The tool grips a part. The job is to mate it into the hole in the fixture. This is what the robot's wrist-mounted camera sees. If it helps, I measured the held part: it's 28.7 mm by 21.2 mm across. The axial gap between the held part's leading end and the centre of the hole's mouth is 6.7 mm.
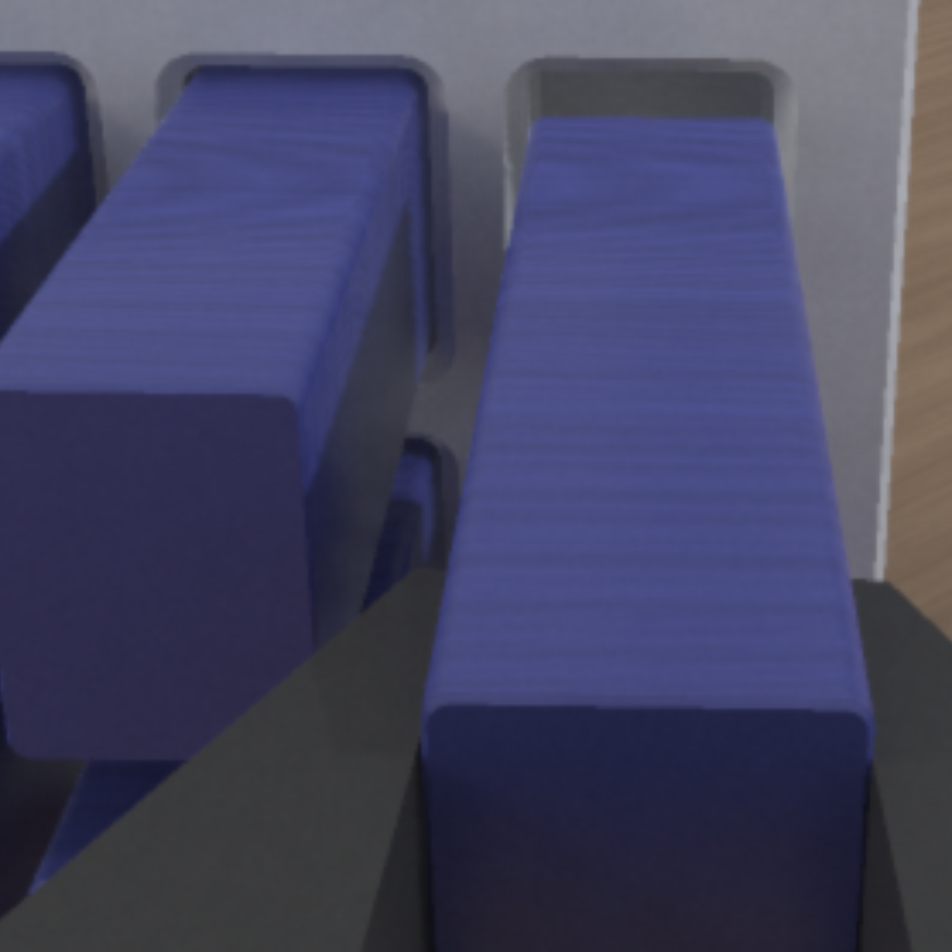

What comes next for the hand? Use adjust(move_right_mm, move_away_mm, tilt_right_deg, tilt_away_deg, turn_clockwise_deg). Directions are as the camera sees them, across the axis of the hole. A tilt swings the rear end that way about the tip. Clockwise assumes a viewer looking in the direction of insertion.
adjust(-0.3, 0.1, 0, 0, 0)
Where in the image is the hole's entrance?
(649, 230)
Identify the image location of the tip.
(651, 265)
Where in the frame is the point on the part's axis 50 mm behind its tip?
(647, 690)
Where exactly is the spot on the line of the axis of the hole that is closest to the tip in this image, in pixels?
(648, 266)
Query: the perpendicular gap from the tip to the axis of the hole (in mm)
0.3 mm
